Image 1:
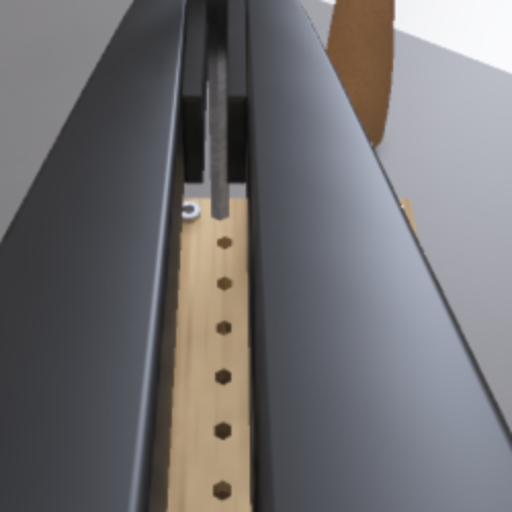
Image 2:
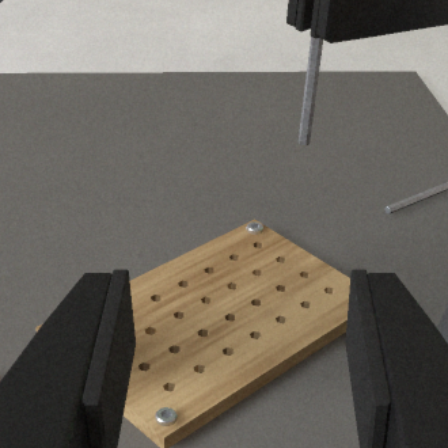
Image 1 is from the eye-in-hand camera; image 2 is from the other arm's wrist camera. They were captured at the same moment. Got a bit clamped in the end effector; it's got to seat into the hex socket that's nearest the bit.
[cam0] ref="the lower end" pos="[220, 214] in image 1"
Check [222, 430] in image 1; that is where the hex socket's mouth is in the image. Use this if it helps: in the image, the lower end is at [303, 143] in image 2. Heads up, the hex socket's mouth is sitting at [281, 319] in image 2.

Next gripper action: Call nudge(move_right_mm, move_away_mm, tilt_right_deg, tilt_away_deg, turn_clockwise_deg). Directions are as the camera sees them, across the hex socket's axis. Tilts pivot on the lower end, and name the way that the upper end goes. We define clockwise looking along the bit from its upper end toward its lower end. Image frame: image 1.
nudge(0.0, 0.0, 0, 0, 0)
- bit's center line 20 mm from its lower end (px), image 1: [219, 128]
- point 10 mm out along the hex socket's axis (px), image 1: [222, 404]
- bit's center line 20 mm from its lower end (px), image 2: [311, 80]
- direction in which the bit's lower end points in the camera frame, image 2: [-0.08, 0.76, 0.65]
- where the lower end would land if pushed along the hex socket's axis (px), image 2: [281, 319]
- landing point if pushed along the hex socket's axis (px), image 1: [222, 430]
